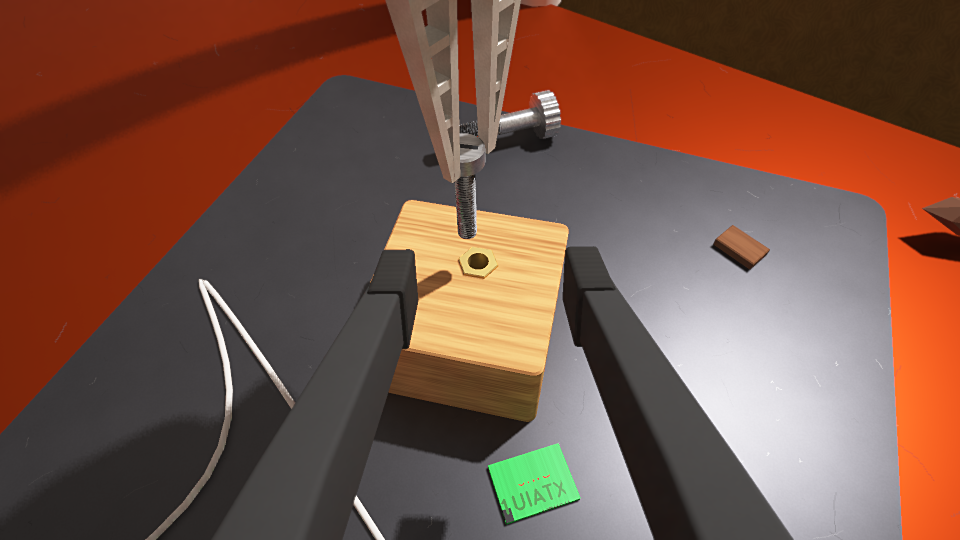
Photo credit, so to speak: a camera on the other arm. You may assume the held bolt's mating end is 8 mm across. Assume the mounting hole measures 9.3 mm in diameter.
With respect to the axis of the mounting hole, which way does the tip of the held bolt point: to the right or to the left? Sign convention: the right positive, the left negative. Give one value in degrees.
0.0
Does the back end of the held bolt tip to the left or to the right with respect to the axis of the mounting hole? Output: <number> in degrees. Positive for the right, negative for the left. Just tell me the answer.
0.0
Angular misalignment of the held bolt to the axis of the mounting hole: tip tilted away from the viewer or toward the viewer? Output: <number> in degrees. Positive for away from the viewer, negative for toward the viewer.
0.0
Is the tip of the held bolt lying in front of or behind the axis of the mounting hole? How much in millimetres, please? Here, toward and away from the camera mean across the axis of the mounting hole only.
0 mm
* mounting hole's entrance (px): (478, 261)
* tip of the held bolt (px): (467, 232)
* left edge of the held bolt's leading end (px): (458, 233)
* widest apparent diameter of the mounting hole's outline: 21 px
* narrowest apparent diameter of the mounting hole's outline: 17 px
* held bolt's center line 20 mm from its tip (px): (465, 198)
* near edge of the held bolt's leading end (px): (467, 239)
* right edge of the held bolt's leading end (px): (476, 232)
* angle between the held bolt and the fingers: 0.0°
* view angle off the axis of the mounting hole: 38.1°
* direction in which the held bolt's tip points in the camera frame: [0.01, 0.60, 0.80]
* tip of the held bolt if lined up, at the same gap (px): (477, 232)
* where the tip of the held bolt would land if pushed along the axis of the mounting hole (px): (468, 261)
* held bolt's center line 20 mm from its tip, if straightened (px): (465, 198)
